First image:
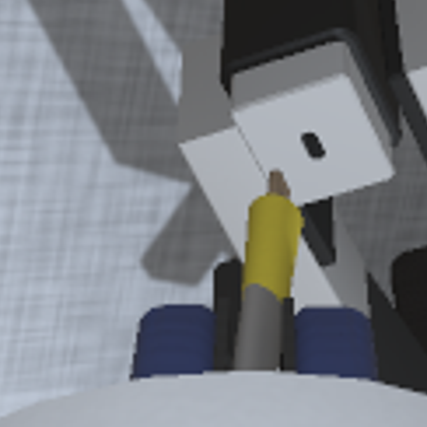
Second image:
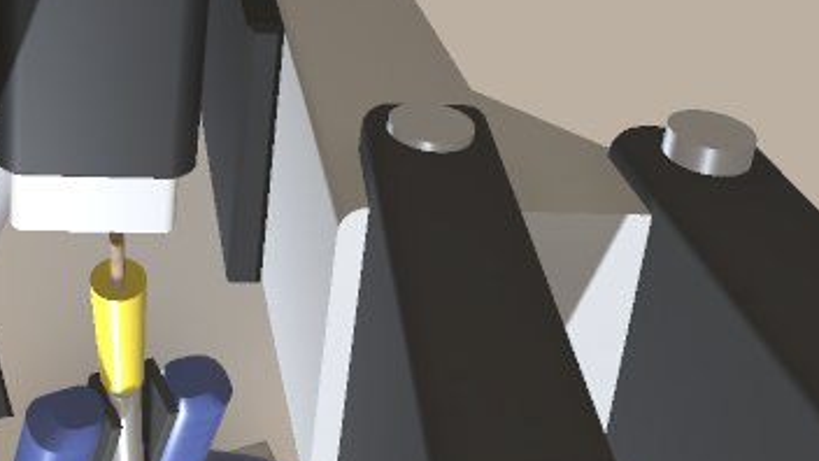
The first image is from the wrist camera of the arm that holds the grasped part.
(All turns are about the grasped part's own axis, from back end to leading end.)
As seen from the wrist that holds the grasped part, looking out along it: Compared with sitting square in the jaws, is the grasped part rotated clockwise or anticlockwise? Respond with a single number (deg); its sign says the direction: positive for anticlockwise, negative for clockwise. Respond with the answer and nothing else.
22
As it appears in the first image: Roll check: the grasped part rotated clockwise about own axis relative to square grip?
No
